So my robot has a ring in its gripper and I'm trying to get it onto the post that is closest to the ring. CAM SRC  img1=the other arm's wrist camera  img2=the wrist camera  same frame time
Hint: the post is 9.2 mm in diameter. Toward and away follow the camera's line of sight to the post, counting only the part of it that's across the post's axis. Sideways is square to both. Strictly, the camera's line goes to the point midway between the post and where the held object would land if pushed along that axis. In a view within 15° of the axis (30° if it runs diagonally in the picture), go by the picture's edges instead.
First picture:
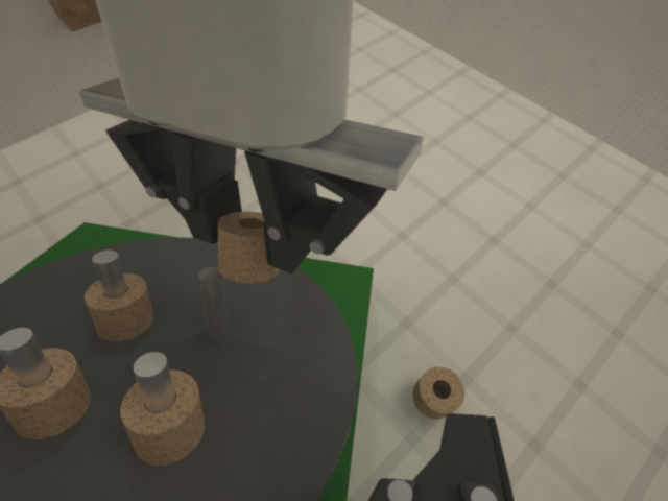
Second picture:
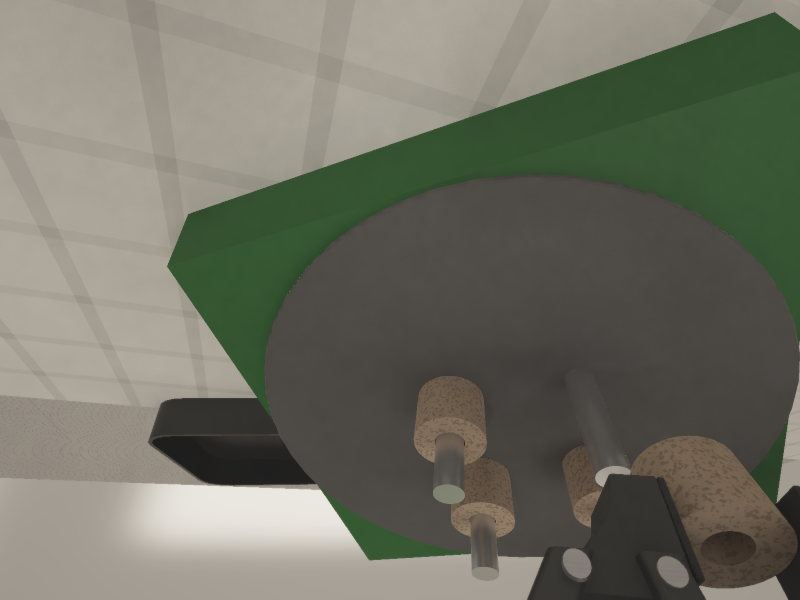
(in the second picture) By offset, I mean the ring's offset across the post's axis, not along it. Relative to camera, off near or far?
Near
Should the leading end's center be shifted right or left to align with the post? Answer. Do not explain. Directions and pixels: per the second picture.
Left
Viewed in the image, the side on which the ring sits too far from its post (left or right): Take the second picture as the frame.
Right
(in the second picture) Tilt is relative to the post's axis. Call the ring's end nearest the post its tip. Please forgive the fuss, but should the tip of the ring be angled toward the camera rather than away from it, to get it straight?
Yes
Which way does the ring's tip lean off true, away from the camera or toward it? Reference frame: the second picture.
Away
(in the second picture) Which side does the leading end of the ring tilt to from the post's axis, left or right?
Left
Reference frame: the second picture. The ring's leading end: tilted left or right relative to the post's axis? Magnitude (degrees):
3 degrees left
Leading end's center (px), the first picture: [249, 267]
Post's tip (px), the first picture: [211, 274]
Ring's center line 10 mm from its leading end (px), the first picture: [250, 245]
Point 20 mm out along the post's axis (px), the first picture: [205, 231]
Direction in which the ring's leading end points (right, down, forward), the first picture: [-0.13, 0.89, 0.44]
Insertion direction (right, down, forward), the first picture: [-0.08, 0.82, 0.57]
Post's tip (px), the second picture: [614, 477]
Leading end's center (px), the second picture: [682, 474]
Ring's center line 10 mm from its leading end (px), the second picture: [704, 510]
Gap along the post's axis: 3 mm
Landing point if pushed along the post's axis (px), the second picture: [676, 462]
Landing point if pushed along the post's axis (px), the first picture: [249, 274]
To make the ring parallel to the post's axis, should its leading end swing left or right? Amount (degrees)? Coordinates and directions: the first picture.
5 degrees right
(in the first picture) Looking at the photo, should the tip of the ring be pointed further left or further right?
It should be pointed further right.
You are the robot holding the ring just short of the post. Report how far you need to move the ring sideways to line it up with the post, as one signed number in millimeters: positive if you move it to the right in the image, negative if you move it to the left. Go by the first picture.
-15 mm
